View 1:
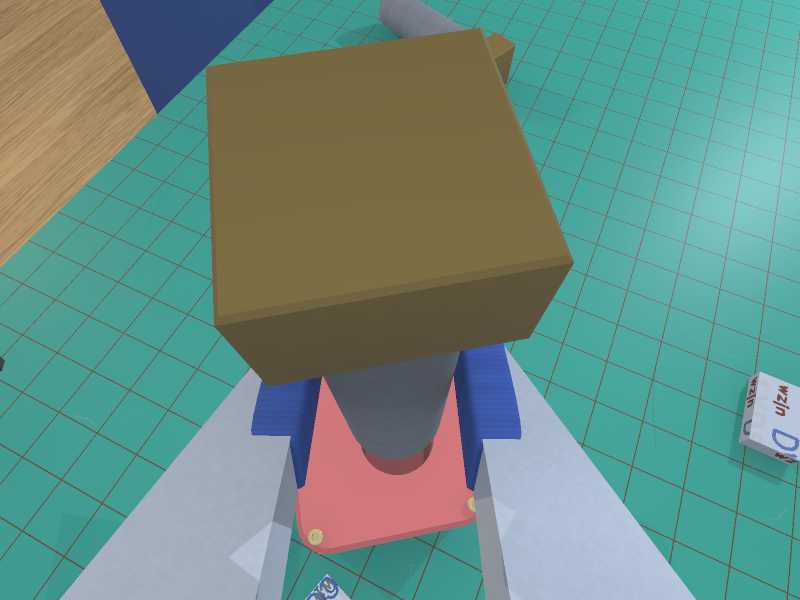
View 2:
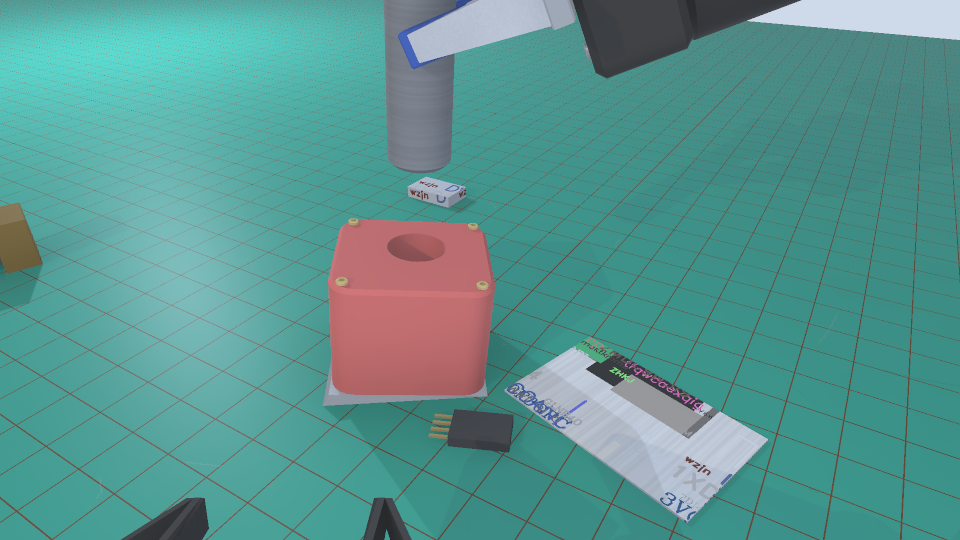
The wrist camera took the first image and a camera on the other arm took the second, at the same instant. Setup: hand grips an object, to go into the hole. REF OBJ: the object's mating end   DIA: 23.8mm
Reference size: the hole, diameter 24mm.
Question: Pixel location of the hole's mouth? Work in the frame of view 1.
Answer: x=396, y=436
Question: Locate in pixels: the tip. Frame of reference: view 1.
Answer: x=394, y=412
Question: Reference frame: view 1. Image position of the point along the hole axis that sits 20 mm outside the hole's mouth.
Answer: x=398, y=424
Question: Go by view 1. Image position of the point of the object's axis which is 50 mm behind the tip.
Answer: x=387, y=343
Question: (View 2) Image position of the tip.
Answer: x=419, y=162
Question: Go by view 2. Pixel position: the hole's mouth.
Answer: x=416, y=247
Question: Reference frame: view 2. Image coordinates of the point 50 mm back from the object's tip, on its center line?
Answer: x=420, y=24
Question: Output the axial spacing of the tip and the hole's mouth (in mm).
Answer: 37.2 mm
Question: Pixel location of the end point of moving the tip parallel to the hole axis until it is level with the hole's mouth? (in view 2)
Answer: x=416, y=248
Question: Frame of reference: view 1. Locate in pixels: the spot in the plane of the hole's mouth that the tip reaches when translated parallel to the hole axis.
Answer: x=392, y=436
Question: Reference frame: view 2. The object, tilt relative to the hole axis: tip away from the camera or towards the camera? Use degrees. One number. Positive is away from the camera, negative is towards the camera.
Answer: 2
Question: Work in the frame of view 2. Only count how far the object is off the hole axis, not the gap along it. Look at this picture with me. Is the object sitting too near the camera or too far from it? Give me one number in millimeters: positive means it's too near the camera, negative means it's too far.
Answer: +1.4 mm
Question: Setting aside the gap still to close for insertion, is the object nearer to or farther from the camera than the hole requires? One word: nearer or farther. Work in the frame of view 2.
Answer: nearer
